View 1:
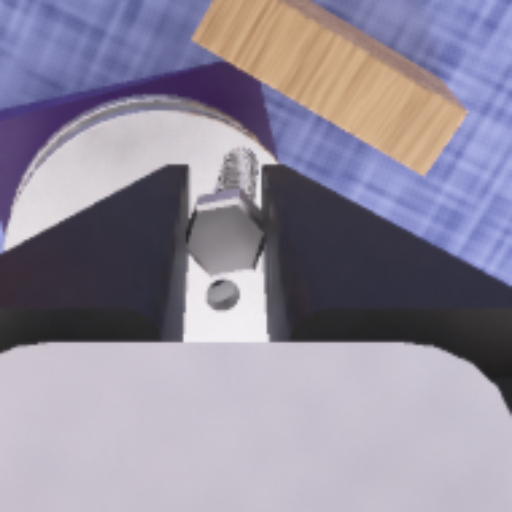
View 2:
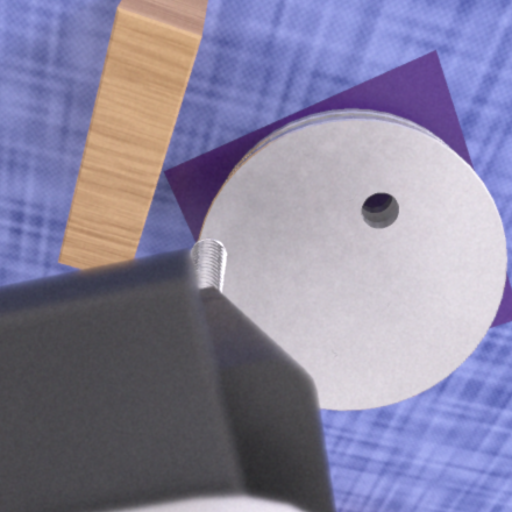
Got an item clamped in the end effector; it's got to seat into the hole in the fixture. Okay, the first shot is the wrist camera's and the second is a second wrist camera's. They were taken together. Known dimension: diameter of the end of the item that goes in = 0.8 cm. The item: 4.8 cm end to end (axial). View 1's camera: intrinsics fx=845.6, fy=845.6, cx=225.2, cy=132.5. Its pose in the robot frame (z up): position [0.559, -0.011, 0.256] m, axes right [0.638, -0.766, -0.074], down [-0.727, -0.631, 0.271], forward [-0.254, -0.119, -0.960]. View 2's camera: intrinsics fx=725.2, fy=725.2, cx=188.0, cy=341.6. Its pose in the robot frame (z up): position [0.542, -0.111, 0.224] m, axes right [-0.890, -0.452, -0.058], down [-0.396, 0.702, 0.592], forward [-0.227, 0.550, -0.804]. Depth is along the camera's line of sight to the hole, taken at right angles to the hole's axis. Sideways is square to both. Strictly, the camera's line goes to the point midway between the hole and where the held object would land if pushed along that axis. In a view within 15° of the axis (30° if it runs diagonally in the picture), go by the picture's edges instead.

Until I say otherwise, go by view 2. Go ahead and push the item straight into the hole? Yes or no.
No. Swing the item's rear end 2.8° to the left and 13.6° toward the top of the picture, pivoting on its tip. Shift the item 37.2 mm to the right and 6.5 mm toward the top of the picture. Then guide it straight in.
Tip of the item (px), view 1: (241, 164)
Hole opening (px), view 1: (222, 295)
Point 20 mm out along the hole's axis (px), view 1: (237, 331)
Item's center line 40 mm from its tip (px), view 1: (228, 224)
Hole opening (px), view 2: (380, 210)
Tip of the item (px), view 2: (209, 253)
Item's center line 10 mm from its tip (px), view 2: (204, 277)
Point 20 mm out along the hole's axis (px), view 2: (387, 232)
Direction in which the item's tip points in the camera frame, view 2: [0.11, -0.60, 0.79]
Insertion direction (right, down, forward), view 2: [0.17, -0.39, 0.91]
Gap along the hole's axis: 18.7 mm
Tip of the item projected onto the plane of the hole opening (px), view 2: (219, 231)
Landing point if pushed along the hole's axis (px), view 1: (226, 144)
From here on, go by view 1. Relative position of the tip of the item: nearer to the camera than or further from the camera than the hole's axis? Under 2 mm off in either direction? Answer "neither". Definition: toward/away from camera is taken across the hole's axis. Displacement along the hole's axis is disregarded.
Nearer
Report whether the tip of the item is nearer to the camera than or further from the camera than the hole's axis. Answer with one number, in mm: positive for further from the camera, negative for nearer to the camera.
-33.3
